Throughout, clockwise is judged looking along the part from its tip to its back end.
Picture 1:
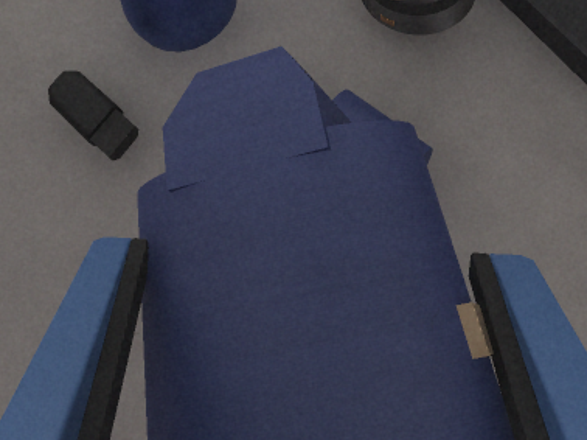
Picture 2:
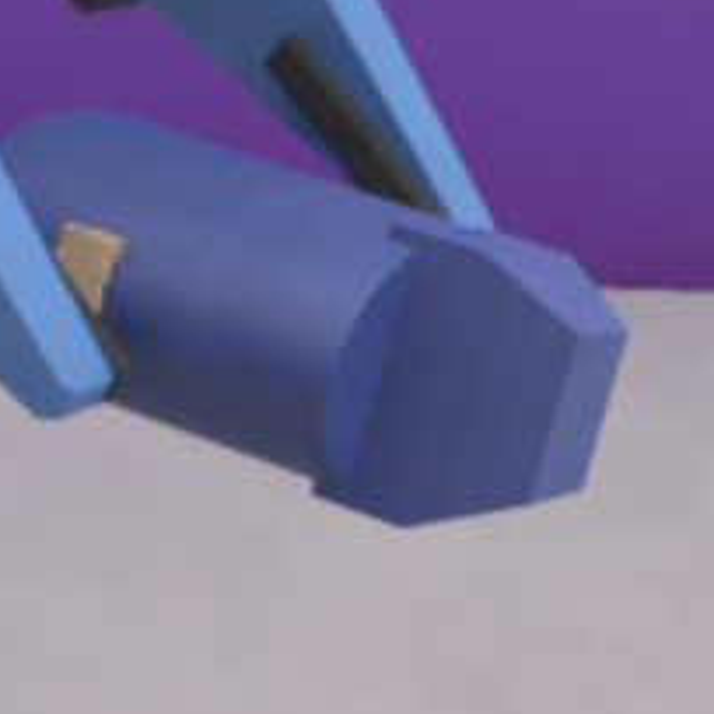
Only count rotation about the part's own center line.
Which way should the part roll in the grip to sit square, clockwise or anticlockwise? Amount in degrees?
18 degrees anticlockwise
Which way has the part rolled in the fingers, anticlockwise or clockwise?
Clockwise
